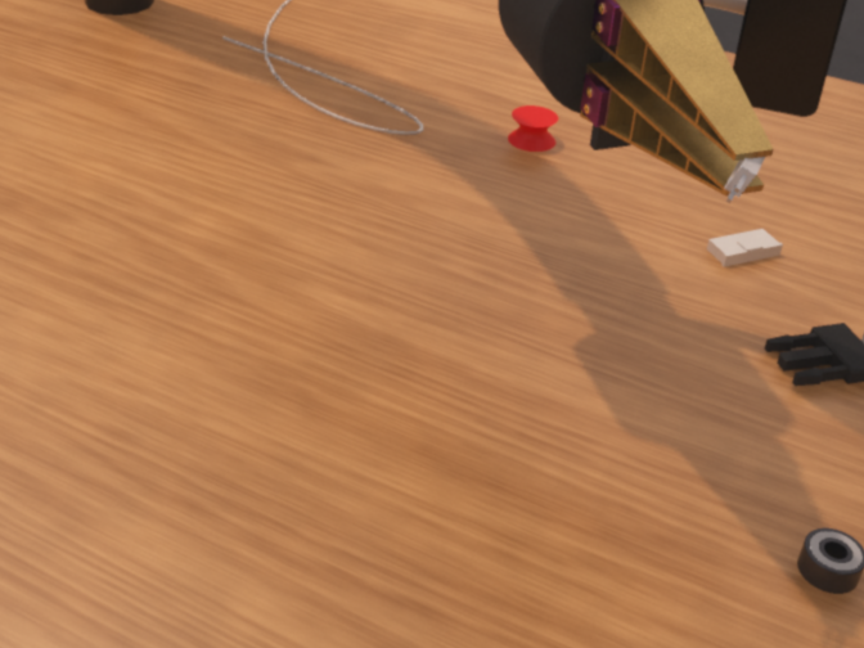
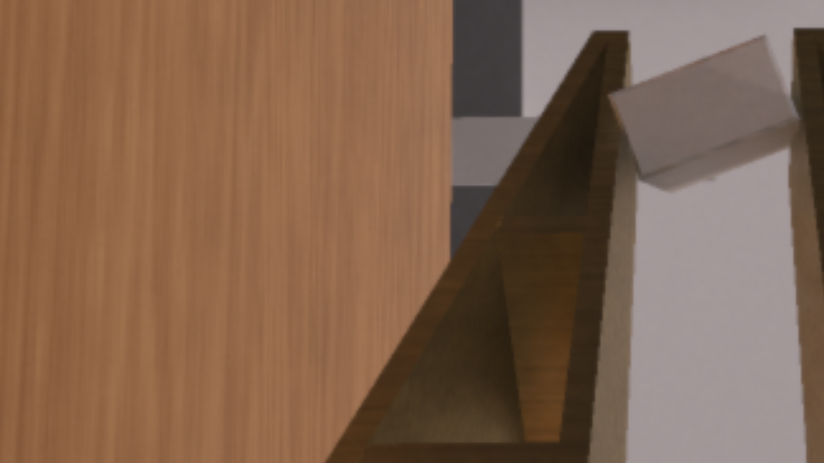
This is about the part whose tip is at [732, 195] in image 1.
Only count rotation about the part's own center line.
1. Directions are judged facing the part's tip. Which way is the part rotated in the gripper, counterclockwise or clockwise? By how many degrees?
20 deg clockwise

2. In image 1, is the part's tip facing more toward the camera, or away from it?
toward
